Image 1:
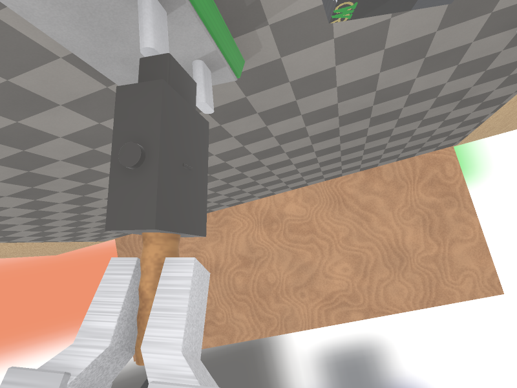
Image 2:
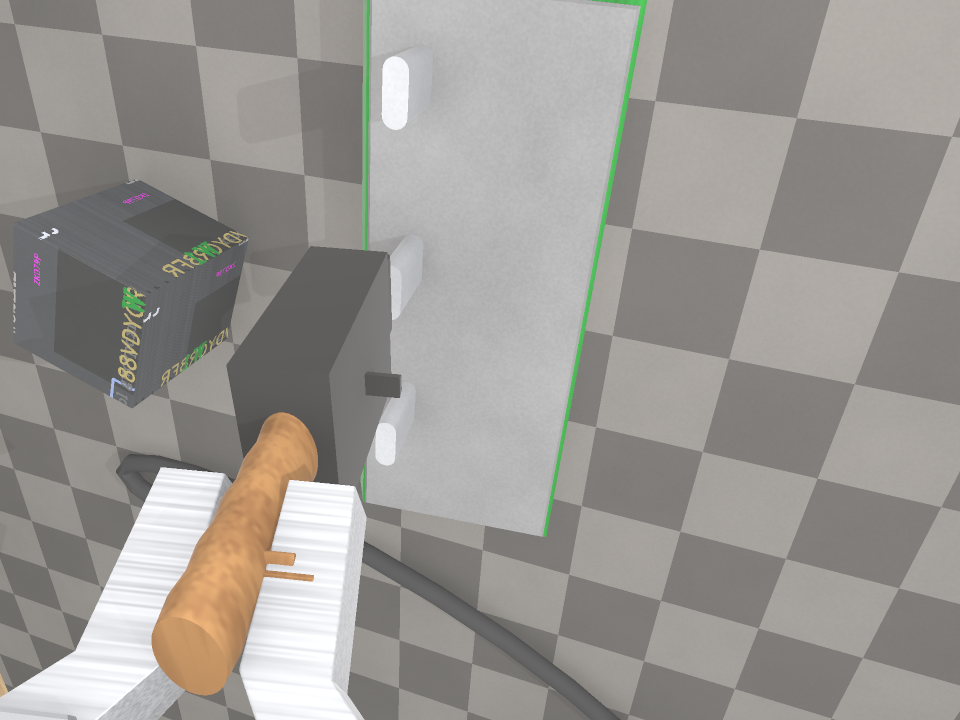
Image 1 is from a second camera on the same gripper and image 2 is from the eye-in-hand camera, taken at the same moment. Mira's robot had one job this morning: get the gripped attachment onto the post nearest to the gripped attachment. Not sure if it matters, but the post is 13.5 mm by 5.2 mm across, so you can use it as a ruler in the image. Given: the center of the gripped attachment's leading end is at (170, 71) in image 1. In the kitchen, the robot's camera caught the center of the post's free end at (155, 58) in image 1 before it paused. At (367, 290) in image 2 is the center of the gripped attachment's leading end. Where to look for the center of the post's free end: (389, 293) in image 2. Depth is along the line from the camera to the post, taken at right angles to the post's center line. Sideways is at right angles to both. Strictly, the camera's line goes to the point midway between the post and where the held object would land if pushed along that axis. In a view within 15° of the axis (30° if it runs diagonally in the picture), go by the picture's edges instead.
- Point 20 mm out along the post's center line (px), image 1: (159, 116)
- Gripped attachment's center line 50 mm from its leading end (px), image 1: (162, 222)
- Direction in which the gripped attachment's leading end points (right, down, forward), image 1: [0.00, -0.98, 0.17]
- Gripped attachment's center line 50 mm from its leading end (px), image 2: (296, 438)
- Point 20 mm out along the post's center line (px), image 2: (361, 334)
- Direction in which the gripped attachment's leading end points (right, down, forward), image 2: [0.10, -0.54, 0.84]
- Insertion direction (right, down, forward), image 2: [0.18, -0.49, 0.86]
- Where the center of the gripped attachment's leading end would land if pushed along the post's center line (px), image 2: (373, 283)
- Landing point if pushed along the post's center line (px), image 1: (169, 59)

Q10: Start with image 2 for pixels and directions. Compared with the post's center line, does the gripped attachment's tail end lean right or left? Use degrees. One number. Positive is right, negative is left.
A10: 6

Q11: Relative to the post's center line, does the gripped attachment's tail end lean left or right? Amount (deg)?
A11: Right, 6°

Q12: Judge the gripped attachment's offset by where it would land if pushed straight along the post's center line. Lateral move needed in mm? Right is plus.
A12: 4 mm
